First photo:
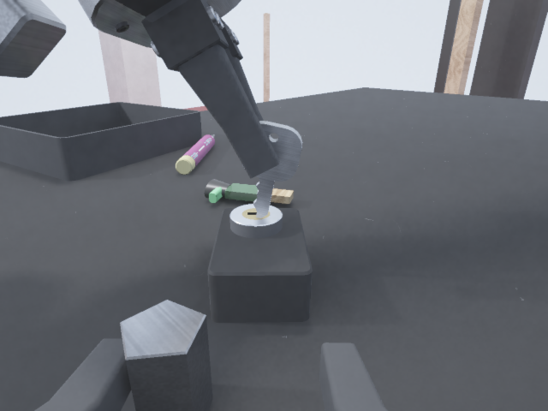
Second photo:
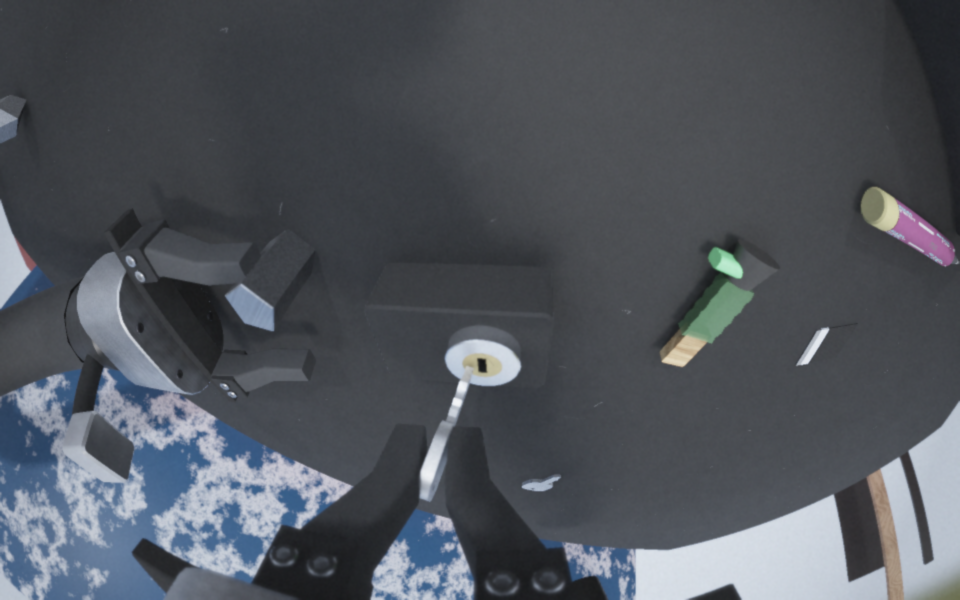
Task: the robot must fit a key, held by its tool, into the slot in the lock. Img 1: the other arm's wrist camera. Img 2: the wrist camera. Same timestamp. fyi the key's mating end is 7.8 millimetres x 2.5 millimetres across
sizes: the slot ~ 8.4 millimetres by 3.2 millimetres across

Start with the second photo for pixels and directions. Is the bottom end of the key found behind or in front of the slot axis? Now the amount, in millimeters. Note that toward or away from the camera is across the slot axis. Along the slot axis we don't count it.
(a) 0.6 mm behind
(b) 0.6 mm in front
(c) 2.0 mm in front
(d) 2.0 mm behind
d

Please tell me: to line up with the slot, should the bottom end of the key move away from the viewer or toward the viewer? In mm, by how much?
2.0 mm toward

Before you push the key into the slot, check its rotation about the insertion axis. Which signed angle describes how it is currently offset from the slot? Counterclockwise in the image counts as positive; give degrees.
-9°

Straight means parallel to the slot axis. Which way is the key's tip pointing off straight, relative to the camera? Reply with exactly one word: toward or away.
toward

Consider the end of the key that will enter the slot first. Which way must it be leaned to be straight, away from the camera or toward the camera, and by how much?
Away from the camera, 11°

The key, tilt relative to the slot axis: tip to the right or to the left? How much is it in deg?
9° right
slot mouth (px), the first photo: [256, 213]
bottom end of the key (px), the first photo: [258, 216]
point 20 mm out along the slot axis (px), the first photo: [255, 174]
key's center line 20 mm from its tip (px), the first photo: [265, 180]
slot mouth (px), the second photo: [482, 365]
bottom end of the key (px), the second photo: [469, 368]
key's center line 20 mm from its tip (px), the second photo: [450, 421]
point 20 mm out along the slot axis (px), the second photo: [474, 417]
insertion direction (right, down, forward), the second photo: [0.12, -0.68, 0.72]
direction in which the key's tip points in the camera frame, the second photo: [0.29, -0.77, 0.56]
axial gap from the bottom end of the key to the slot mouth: 0.6 mm
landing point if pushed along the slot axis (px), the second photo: [470, 367]
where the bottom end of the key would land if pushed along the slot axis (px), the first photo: [258, 217]

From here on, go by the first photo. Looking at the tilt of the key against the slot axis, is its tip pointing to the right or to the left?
left

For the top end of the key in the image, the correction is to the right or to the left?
left
